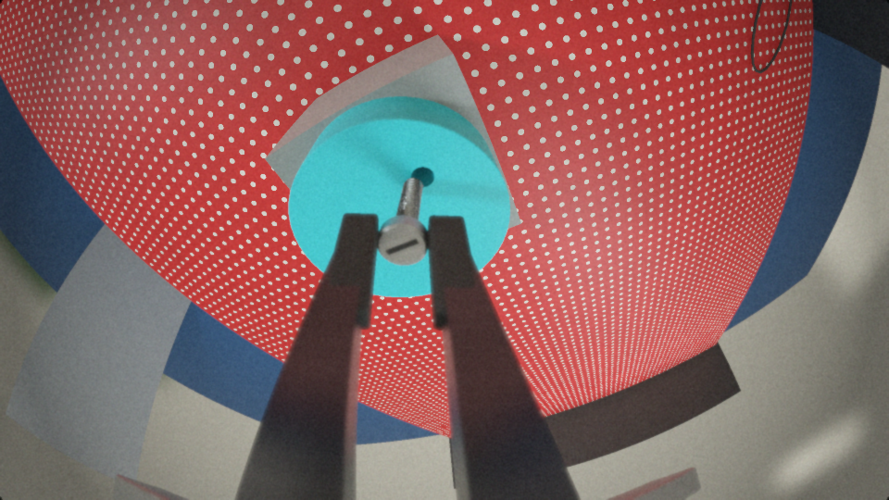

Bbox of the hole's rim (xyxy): [410, 166, 434, 187]
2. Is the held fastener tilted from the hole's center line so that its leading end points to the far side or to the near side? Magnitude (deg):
7° to the far side
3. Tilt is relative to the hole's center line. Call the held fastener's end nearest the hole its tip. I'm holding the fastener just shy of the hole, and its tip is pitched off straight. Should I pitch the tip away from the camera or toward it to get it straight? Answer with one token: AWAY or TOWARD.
TOWARD
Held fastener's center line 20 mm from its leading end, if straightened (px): (413,216)
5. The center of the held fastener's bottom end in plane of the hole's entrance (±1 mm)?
Yes
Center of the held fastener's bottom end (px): (413,186)
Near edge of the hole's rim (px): (422,166)
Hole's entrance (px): (422,177)
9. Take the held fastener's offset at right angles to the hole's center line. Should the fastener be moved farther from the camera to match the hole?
No
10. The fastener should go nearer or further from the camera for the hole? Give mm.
Nearer, 3.7 mm.
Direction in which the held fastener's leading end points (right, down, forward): [0.00, -0.60, 0.80]
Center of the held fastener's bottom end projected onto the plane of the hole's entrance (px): (413,185)
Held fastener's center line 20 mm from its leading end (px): (408,210)
